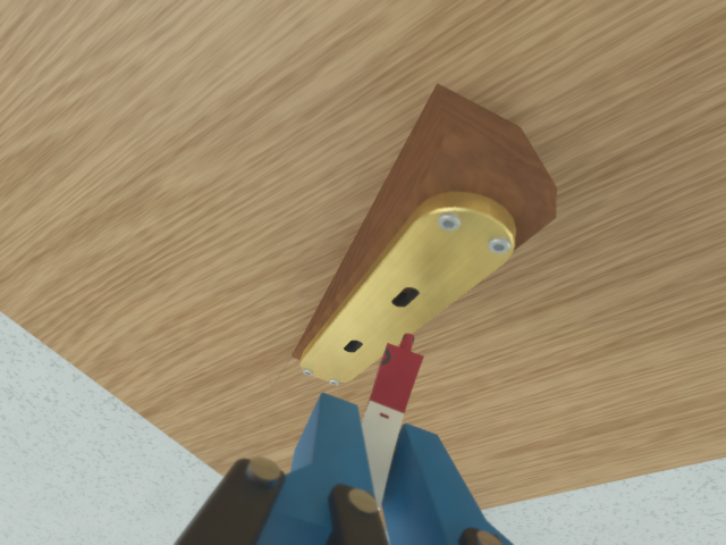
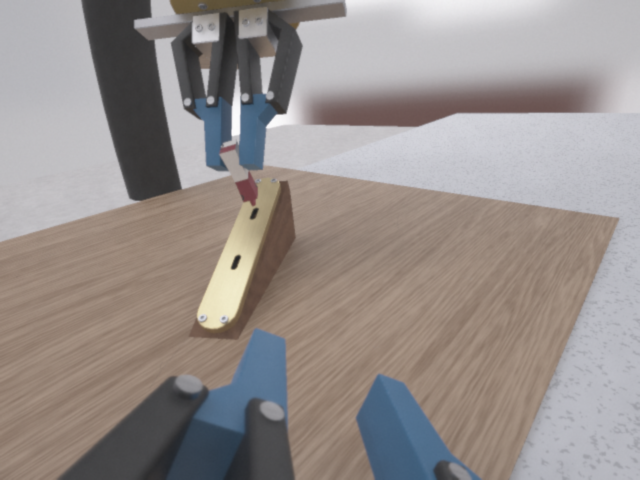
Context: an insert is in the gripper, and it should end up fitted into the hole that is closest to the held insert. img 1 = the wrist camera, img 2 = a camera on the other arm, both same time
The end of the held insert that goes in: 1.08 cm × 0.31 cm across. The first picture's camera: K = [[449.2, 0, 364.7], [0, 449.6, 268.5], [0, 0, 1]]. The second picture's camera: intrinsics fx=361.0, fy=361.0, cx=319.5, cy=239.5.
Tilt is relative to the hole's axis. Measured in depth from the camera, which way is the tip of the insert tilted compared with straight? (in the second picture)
Toward the camera

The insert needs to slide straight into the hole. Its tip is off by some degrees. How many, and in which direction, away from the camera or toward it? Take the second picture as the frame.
5 degrees, toward the camera.

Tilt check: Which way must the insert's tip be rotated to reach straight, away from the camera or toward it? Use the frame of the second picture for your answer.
The tip must be rotated 5° away from the camera.

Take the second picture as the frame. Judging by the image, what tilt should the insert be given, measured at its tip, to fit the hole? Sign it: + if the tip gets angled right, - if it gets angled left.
-5°

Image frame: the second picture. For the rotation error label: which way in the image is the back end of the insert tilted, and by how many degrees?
Left, 5°

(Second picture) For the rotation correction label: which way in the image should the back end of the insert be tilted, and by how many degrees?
Right, 5°

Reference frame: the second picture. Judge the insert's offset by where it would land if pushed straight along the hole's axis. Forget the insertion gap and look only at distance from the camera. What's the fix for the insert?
Move it away from the camera.

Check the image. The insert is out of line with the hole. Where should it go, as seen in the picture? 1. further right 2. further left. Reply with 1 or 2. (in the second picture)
2

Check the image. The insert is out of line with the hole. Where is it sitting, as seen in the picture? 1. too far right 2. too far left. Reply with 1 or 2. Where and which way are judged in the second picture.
1

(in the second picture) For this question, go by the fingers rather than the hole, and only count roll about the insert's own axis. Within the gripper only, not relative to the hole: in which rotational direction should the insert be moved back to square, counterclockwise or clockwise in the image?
Clockwise

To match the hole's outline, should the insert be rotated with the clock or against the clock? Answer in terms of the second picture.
with

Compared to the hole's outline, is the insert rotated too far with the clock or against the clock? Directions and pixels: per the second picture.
against

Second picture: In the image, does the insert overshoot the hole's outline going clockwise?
No.
